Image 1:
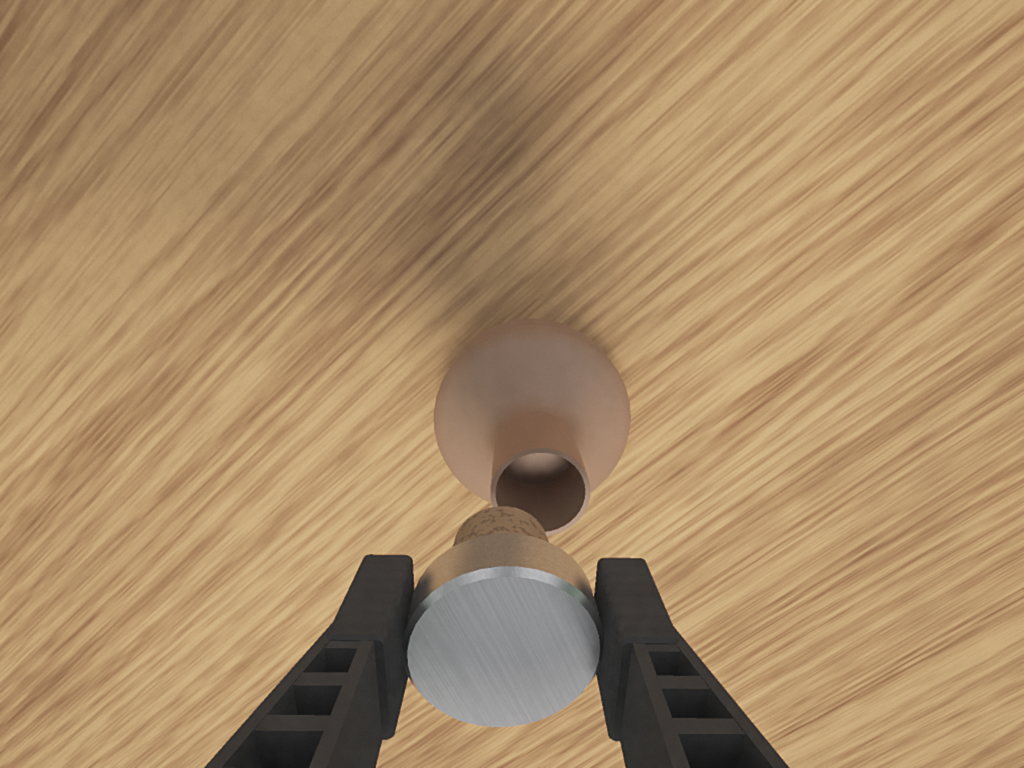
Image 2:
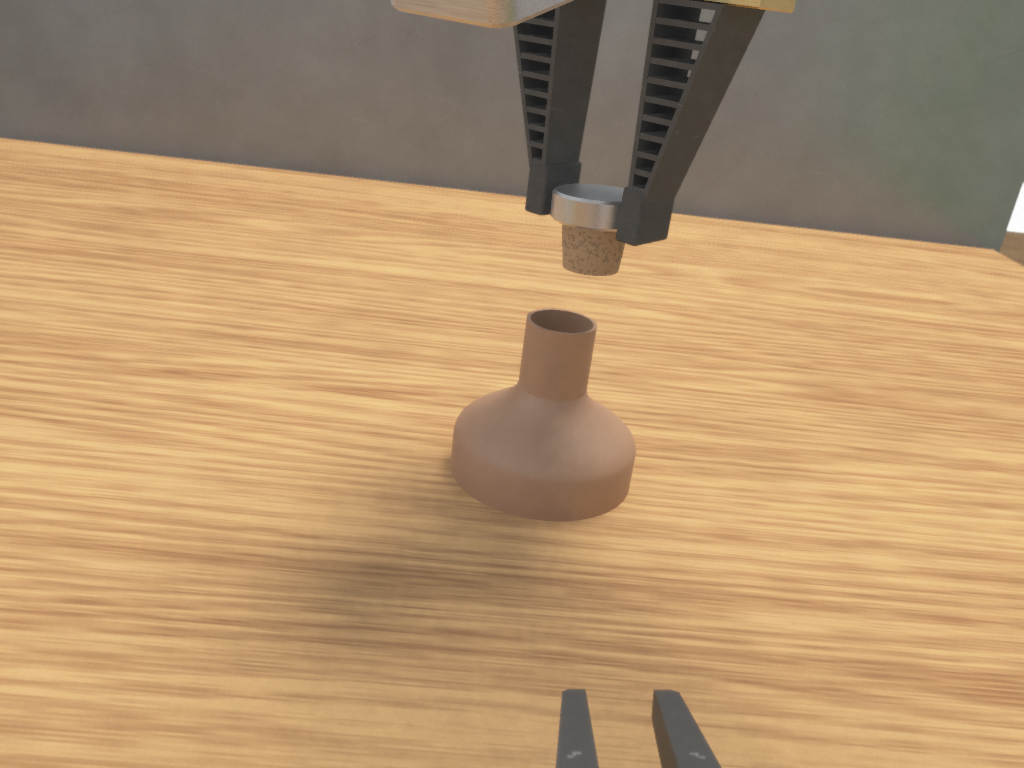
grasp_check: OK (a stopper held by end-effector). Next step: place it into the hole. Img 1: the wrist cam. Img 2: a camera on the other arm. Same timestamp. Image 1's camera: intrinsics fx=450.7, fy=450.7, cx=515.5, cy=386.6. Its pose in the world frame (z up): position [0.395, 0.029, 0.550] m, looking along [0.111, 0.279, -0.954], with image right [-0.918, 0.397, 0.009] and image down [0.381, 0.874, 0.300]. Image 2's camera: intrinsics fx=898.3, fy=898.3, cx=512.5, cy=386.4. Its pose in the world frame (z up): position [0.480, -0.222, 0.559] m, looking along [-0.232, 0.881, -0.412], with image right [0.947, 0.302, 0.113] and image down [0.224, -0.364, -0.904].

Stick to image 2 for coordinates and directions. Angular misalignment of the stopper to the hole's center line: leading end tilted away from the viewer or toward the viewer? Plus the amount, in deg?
Toward, 1°
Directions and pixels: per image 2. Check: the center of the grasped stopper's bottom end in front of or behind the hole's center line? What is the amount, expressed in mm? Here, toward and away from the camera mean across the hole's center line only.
In front, 6.7 mm
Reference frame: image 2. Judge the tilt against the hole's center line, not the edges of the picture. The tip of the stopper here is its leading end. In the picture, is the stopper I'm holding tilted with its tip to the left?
No
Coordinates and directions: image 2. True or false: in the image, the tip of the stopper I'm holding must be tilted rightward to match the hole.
False
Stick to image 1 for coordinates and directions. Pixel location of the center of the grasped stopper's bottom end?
(501, 547)
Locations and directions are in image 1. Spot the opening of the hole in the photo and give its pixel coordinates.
(540, 493)
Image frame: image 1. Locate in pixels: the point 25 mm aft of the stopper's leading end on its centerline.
(504, 645)
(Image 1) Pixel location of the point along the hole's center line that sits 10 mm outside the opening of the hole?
(542, 515)
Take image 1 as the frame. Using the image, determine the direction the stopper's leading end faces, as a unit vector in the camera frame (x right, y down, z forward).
[-0.05, -0.30, 0.95]
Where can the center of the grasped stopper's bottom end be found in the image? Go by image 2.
(590, 267)
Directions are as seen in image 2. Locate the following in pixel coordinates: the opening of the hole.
(561, 320)
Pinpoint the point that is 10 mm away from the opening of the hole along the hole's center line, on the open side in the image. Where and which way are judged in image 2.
(565, 295)
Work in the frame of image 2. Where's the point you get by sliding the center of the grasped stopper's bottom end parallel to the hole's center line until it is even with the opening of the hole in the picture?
(580, 329)
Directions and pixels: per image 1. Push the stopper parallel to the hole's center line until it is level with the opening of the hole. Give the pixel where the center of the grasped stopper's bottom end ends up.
(503, 489)
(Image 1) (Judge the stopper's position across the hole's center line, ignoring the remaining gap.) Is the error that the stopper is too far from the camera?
No
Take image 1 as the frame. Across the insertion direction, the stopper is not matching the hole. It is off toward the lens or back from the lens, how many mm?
Toward the lens, 1.7 mm.
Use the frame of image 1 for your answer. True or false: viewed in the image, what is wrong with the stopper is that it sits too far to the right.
False
